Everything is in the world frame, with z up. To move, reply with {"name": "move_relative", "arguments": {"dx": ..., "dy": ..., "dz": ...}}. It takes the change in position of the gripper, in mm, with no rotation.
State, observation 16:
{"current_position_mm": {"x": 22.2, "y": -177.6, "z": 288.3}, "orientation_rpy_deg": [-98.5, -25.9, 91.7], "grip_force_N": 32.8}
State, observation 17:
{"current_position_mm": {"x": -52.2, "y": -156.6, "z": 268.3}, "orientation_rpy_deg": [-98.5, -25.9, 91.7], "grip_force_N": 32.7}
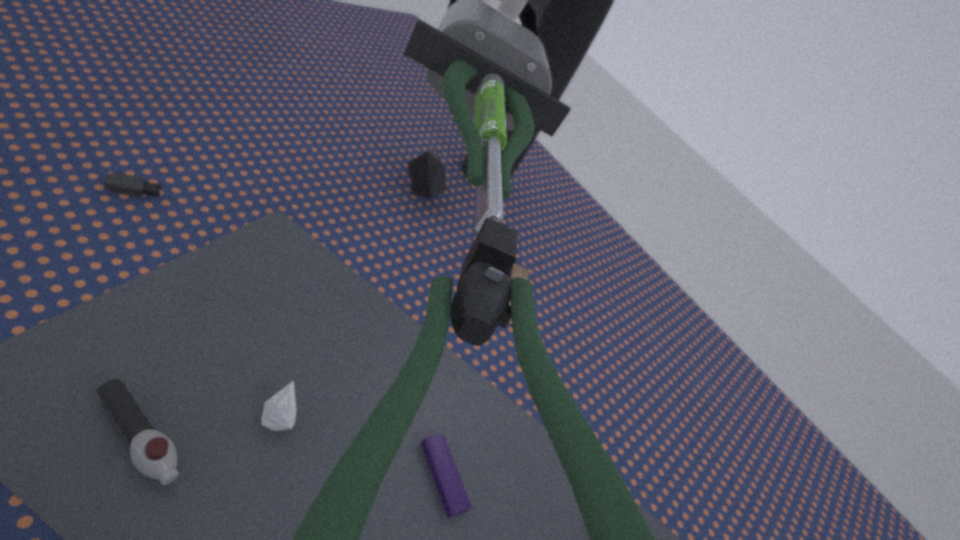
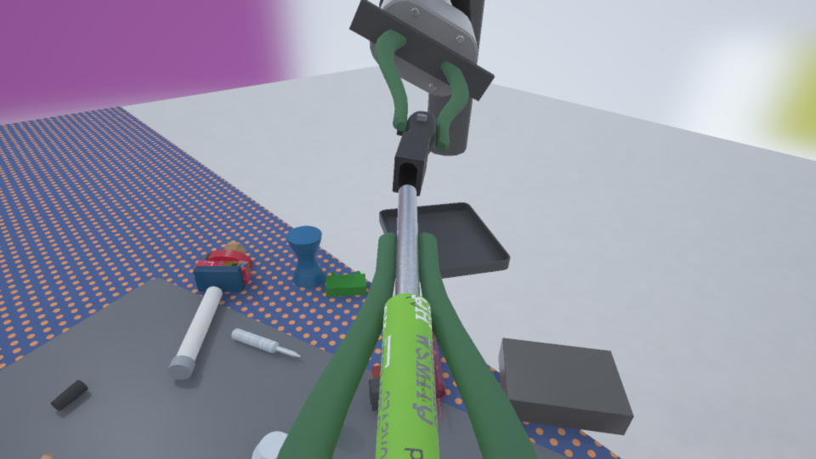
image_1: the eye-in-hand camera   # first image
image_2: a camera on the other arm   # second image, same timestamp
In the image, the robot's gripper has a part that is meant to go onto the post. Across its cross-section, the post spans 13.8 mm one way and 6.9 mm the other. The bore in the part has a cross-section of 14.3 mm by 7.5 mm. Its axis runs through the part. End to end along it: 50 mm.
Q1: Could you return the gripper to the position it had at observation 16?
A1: {"name": "move_relative", "arguments": {"dx": 74.4, "dy": -21.0, "dz": 20.0}}
